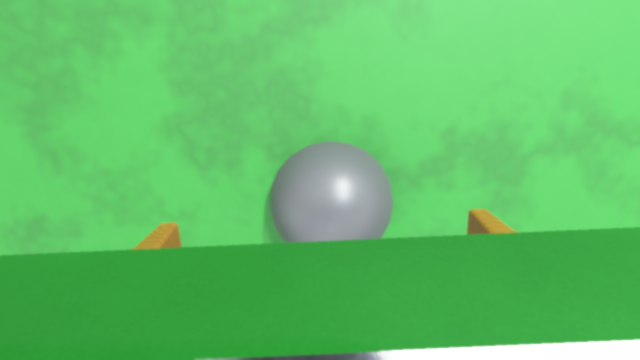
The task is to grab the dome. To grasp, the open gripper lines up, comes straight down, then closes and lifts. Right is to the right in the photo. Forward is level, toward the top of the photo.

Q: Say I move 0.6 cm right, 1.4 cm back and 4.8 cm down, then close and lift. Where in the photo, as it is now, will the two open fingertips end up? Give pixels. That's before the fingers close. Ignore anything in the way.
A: (225, 221) and (440, 212)

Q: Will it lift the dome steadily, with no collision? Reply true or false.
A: false
